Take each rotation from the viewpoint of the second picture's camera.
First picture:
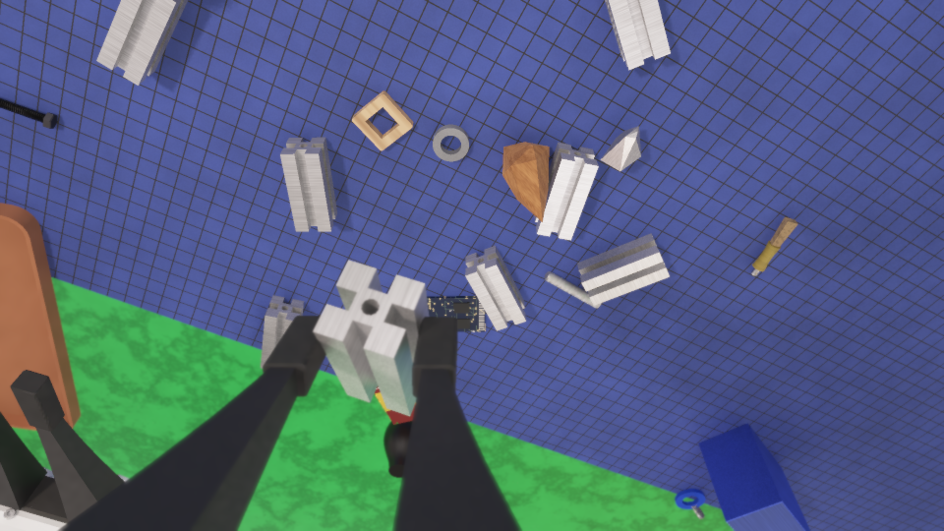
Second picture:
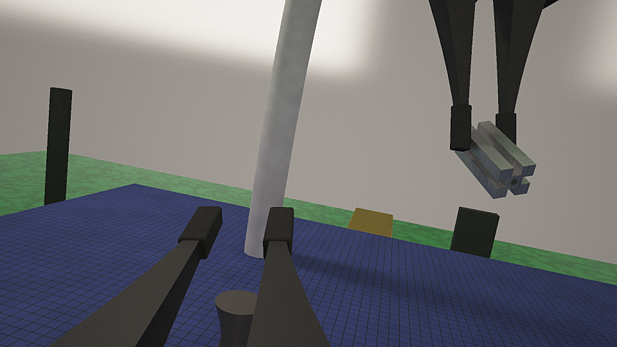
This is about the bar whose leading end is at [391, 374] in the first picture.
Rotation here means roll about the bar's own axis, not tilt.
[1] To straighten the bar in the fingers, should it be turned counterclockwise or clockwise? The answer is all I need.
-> Clockwise

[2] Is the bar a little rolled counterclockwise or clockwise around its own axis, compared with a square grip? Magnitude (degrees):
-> Counterclockwise, 18.3°
